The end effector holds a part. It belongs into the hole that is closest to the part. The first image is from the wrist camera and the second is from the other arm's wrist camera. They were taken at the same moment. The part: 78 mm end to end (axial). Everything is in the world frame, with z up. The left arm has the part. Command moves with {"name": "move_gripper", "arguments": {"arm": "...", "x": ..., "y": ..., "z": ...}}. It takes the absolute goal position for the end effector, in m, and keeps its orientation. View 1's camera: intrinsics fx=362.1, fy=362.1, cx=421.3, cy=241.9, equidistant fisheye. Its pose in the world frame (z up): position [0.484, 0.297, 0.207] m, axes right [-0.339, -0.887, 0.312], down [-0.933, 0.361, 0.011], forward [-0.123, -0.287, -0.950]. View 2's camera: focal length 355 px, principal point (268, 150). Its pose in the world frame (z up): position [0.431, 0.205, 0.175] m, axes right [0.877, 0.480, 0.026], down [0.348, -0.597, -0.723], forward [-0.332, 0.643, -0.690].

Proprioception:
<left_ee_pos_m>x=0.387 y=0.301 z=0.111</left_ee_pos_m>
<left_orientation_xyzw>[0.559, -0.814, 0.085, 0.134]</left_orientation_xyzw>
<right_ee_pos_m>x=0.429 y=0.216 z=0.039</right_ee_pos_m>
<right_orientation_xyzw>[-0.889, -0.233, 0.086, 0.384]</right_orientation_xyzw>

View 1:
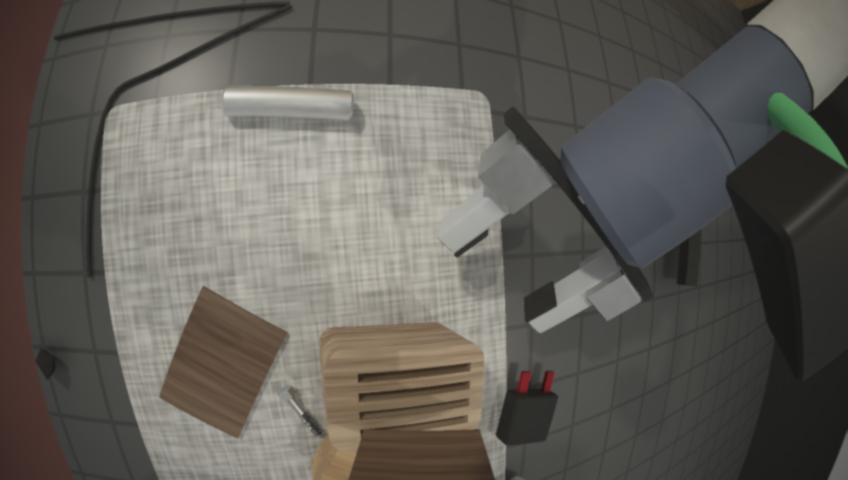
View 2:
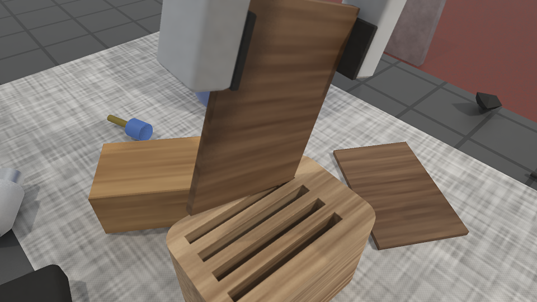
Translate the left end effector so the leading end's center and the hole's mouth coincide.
{"name": "move_gripper", "arguments": {"arm": "left", "x": 0.386, "y": 0.301, "z": 0.102}}
